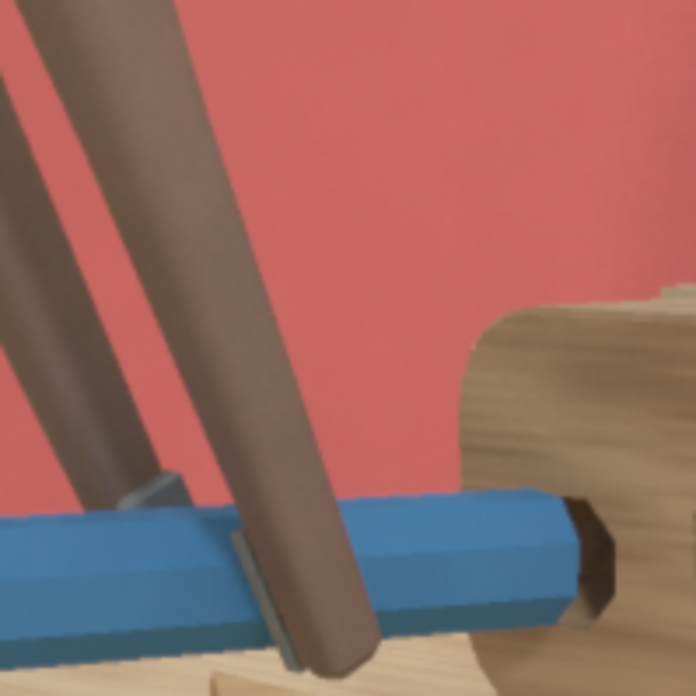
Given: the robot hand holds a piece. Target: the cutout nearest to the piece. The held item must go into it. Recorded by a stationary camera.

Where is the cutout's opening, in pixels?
x=569, y=562
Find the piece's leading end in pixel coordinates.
x=544, y=556
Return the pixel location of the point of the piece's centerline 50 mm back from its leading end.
x=92, y=587
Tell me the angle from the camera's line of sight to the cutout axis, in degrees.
47°
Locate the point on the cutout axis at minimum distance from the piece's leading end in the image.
x=544, y=565
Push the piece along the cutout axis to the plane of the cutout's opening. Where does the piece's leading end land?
x=568, y=553
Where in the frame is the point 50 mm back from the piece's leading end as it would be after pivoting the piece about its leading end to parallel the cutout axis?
x=153, y=609
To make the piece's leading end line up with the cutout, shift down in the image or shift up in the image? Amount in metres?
down, 0.0010 m
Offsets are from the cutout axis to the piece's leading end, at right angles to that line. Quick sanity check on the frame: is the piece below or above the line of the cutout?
Above
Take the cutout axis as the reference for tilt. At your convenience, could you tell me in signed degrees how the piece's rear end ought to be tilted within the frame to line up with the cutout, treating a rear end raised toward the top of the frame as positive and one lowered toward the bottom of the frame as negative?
-3°
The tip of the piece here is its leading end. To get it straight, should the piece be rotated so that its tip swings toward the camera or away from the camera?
Away from the camera
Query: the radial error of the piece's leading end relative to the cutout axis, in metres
0.0010 m
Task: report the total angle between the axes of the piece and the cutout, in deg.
13°
